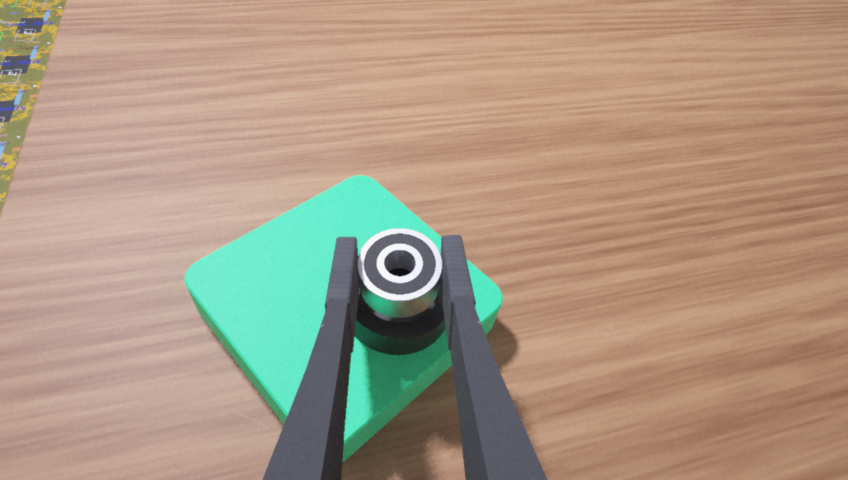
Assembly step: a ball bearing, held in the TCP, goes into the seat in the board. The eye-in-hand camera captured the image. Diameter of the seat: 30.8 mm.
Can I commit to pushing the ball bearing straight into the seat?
No. Tilt the ball bearing's top 3° right and 5° away from the camera, pivoting on its bottom. Shift the ball bearing 3 mm away from the camera. Then guide it straight in.

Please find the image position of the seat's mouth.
[399, 287]

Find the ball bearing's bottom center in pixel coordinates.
[399, 280]

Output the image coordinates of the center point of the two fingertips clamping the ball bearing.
[399, 259]

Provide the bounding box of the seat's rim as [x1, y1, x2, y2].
[359, 255, 438, 322]

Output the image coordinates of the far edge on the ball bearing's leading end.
[403, 247]

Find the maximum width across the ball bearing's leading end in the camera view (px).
81 px

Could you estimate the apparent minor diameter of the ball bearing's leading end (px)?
70 px

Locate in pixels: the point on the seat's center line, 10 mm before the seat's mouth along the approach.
[401, 272]

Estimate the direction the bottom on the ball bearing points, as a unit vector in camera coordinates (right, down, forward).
[-0.04, 0.57, 0.82]

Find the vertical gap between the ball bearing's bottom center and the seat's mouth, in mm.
8 mm

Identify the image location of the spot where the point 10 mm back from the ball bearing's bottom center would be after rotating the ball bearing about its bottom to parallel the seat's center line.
[401, 265]

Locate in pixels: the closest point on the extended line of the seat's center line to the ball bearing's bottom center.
[400, 275]

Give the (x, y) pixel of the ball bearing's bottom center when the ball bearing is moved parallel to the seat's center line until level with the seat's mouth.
[397, 292]

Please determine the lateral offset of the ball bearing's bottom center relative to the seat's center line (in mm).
3 mm
